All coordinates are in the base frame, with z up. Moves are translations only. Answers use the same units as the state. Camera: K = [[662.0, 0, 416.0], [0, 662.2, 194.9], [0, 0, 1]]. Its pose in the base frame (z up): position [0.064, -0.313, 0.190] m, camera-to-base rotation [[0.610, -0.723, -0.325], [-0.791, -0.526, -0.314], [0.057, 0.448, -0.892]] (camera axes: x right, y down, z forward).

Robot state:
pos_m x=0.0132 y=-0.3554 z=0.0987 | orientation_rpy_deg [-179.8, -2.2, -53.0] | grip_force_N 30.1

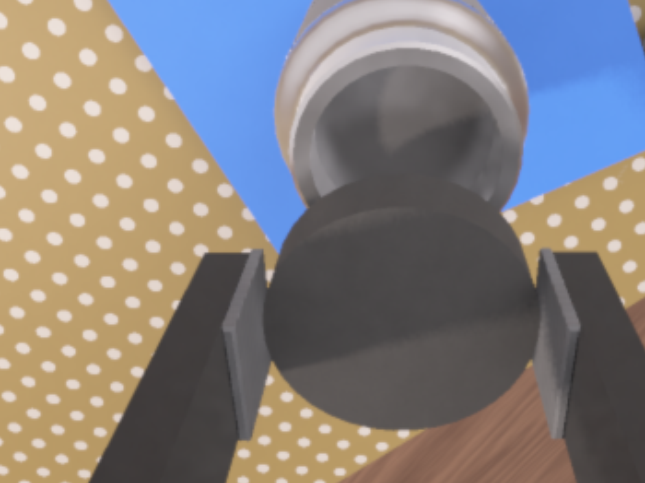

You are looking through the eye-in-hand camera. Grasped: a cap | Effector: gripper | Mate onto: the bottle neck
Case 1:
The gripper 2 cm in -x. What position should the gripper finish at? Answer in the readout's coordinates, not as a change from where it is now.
x=-0.0068 y=-0.3554 z=0.0987
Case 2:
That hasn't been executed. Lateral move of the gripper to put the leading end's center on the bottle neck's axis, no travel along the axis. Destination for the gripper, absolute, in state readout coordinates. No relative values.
x=0.0324 y=-0.3421 z=0.0987
